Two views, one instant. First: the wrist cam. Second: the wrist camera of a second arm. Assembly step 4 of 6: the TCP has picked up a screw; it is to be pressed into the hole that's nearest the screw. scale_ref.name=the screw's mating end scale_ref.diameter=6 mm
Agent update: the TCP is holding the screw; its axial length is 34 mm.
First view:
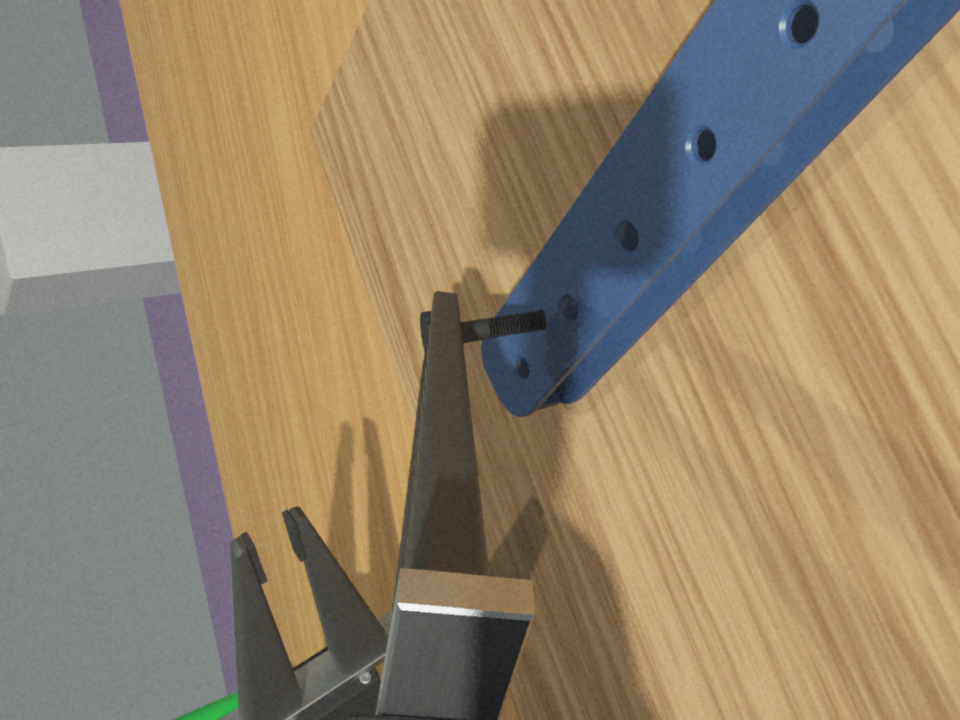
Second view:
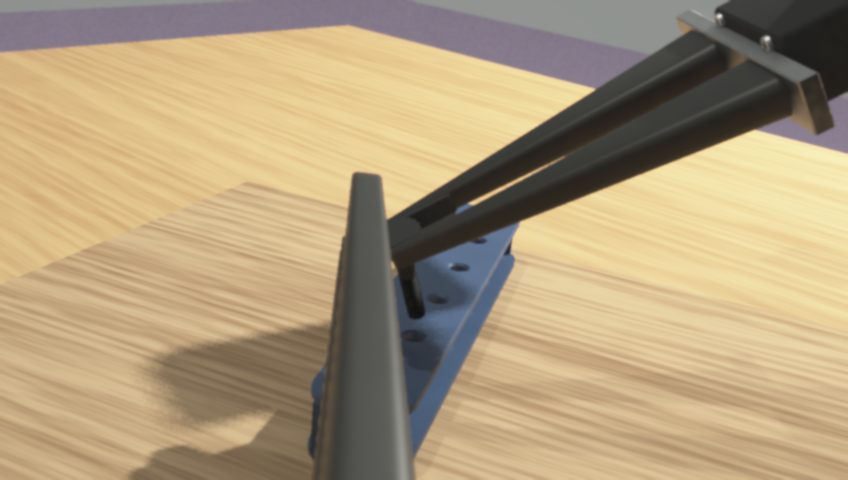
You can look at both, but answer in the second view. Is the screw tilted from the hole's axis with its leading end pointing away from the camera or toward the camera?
away

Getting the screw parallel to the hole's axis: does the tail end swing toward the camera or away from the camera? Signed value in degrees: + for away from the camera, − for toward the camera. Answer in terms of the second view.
14

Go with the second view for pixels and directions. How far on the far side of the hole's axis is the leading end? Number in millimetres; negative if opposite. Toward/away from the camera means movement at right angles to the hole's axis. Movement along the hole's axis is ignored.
-1

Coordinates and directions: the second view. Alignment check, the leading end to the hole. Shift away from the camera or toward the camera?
away

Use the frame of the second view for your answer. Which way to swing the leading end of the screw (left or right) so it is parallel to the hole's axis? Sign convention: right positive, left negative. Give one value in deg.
-15

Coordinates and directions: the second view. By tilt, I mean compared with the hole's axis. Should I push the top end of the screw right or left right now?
Right
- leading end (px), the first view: [543, 319]
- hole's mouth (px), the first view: [567, 310]
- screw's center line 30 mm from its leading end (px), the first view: [438, 336]
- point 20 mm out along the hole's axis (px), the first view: [510, 321]
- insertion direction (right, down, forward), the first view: [0.82, -0.18, 0.55]
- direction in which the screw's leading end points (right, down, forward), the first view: [0.96, -0.16, 0.22]
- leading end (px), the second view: [417, 314]
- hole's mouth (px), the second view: [413, 335]
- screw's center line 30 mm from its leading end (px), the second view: [399, 239]
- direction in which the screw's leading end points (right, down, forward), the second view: [0.18, 0.81, 0.56]
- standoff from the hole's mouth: 9 mm
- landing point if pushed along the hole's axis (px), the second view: [414, 337]
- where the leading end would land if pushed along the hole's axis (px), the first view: [567, 314]

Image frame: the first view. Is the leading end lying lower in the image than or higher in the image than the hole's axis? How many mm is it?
lower, 1 mm

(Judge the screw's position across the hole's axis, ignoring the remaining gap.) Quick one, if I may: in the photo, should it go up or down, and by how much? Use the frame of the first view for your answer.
Up, 1 mm
